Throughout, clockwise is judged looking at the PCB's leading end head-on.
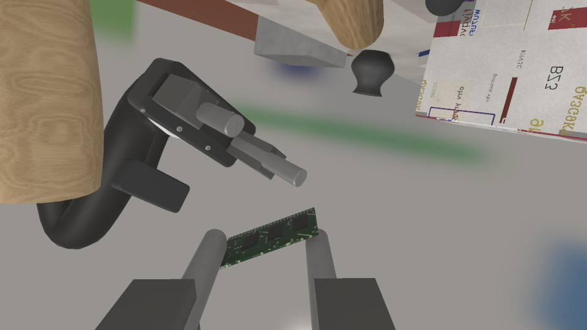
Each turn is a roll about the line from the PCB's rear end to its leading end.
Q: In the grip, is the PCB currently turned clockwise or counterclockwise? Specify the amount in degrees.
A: clockwise, 21°
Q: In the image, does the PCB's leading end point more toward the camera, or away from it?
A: away
